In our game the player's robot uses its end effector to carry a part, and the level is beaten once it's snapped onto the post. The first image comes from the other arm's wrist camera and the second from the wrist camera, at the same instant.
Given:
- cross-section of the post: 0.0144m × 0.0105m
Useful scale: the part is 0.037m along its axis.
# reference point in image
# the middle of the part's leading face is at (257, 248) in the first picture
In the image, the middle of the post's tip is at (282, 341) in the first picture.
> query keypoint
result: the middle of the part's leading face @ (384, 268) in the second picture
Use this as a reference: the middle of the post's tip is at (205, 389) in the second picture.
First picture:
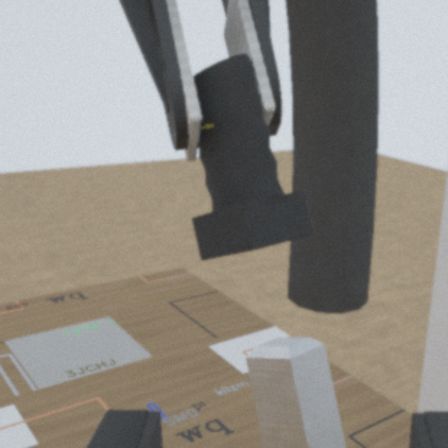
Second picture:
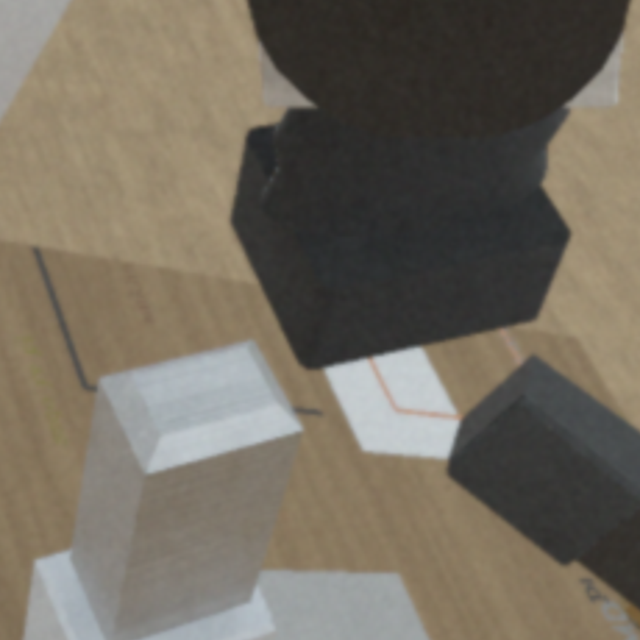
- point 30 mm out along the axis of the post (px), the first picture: (255, 206)
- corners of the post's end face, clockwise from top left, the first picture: (256, 346), (277, 337), (310, 337), (288, 346)
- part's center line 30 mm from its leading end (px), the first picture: (223, 105)
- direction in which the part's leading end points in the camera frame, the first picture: [0.23, 0.97, -0.08]
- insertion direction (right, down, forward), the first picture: [0.20, 0.98, -0.06]
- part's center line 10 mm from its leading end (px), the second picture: (411, 175)
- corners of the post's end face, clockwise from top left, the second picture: (131, 375), (246, 346), (277, 403), (161, 435)
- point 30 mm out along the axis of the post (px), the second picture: (266, 128)
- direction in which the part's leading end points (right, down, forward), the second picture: [-0.23, 0.69, 0.69]
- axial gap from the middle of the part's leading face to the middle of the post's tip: 21.5 mm
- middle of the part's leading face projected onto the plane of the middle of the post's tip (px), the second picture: (327, 442)
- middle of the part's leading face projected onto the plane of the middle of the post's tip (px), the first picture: (278, 353)

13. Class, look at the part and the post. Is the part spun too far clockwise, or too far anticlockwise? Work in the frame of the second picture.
clockwise

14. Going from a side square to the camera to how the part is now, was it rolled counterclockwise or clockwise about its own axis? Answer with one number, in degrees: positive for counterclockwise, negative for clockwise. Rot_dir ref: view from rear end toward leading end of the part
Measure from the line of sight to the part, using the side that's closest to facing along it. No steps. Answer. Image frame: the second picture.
35.9

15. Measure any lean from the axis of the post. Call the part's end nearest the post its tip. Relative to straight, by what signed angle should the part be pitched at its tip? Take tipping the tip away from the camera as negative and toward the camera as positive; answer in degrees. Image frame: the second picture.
+1.5°

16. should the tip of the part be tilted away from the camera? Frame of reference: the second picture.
no

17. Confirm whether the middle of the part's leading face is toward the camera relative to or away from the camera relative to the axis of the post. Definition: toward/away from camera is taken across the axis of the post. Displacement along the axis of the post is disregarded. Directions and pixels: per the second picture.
toward

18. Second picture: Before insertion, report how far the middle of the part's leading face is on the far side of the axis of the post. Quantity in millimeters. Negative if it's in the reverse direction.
-2.1

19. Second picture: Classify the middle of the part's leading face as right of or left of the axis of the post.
right

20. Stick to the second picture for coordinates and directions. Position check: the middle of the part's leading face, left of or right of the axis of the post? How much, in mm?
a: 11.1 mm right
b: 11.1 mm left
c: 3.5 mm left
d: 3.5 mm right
a

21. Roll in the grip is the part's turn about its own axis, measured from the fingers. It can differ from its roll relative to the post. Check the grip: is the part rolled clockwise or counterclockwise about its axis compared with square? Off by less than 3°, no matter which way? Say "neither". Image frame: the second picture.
counterclockwise
